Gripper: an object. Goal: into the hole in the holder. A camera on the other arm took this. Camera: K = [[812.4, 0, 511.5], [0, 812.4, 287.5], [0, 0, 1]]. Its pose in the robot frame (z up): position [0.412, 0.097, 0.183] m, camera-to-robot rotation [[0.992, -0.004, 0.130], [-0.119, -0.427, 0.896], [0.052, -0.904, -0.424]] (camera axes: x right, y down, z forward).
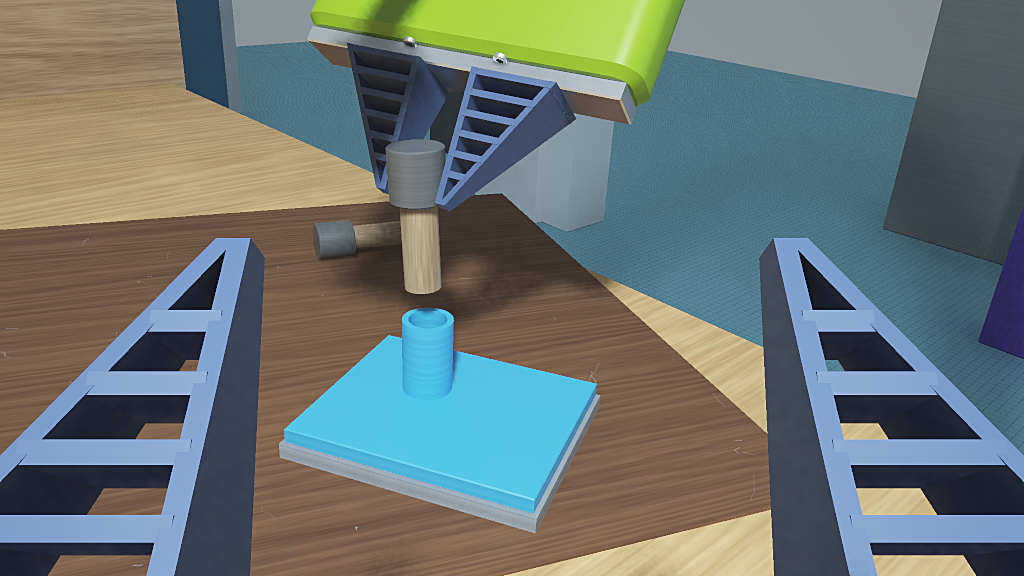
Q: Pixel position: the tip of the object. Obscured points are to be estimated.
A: [423, 286]
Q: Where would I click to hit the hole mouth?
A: [427, 319]
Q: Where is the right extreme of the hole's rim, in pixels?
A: [447, 319]
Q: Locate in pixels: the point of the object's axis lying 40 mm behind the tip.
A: [416, 172]
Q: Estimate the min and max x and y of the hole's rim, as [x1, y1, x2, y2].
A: [408, 310, 447, 328]
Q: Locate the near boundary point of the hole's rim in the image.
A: [427, 328]
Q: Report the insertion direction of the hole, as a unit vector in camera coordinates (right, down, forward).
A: [-0.05, 0.90, 0.42]
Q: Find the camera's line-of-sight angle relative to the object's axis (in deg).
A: 67 deg
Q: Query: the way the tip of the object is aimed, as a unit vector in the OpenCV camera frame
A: [0.01, 0.92, 0.40]
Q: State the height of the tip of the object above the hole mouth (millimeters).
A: 12.1 mm
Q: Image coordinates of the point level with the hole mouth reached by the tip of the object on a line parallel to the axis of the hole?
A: [423, 318]
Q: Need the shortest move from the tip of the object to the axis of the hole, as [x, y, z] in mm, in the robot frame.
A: [1.7, -0.8, 0.0]
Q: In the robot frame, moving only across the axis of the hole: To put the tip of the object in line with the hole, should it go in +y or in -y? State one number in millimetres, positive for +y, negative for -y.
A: -0.8
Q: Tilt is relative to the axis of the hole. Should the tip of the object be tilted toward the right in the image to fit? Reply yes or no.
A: no
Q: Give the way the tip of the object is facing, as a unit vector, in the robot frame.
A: [0.06, -0.04, -1.00]
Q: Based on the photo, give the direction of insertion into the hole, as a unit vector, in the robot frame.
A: [0.00, 0.00, -1.00]
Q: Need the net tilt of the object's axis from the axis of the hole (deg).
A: 4 deg
